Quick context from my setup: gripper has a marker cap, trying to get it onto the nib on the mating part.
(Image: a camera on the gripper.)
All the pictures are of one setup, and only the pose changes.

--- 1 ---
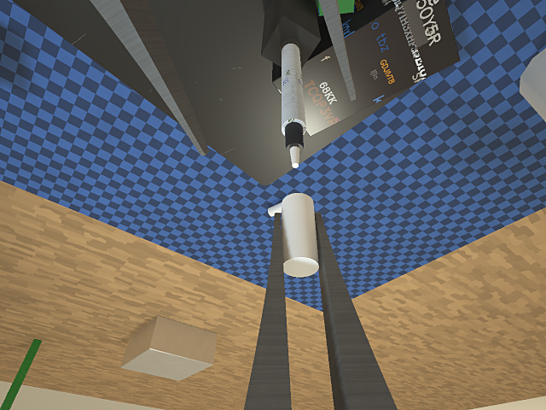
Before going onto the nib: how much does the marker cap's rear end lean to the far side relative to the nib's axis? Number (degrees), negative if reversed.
0

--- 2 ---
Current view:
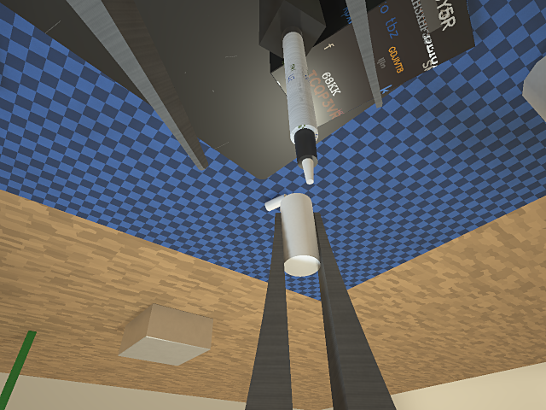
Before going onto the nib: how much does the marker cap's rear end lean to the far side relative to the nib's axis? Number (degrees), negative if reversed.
-4
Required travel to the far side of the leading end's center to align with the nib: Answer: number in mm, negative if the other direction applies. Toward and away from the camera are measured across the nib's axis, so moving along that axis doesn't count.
-8.3

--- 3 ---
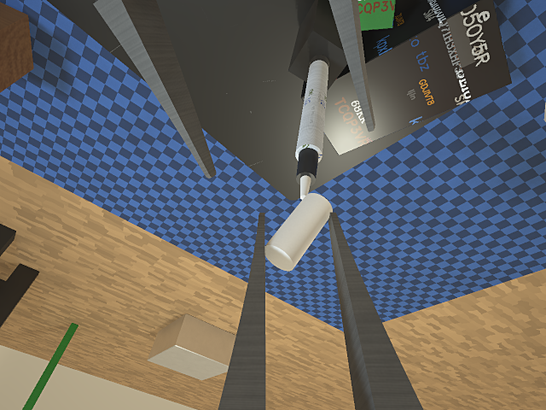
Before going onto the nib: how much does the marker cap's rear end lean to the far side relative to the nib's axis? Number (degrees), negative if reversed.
+1
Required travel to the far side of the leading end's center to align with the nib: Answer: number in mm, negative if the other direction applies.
-0.5

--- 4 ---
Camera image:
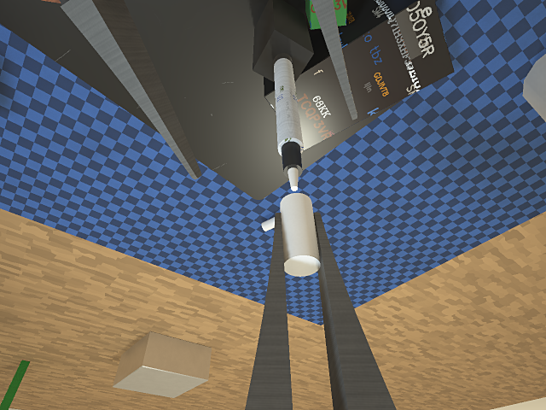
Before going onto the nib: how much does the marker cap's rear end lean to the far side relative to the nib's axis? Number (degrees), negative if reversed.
0
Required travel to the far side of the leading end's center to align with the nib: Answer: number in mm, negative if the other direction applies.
0.0

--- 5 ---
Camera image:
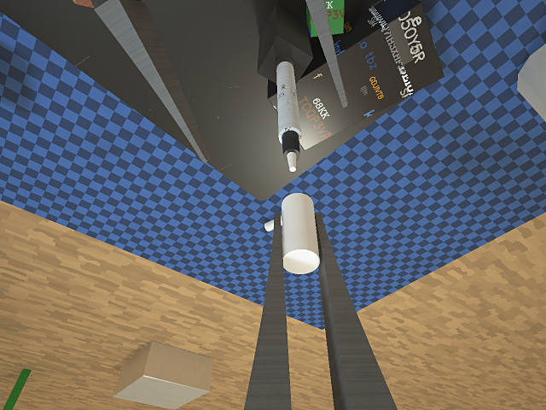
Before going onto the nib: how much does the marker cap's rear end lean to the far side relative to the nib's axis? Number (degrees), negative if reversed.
-3
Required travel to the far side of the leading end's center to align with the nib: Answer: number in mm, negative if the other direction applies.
+4.8

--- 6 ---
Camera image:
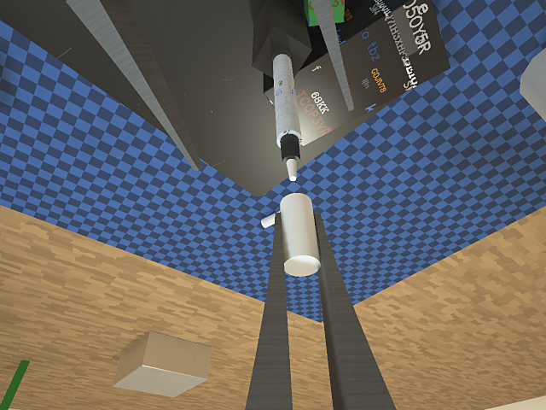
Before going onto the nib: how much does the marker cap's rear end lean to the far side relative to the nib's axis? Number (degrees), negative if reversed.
0
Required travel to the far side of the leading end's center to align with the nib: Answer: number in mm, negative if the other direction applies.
-0.2

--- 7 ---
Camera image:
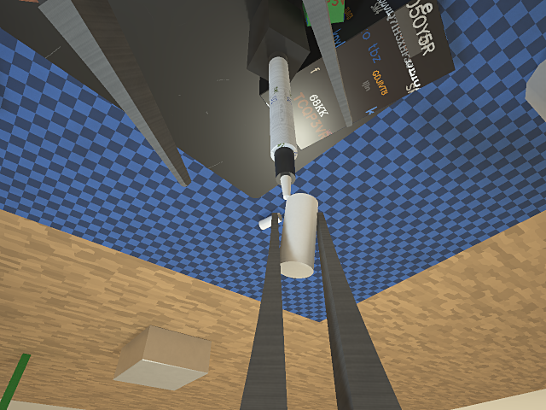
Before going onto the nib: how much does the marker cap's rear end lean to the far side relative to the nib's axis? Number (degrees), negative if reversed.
+5
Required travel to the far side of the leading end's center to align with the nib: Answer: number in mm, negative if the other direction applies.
-1.2
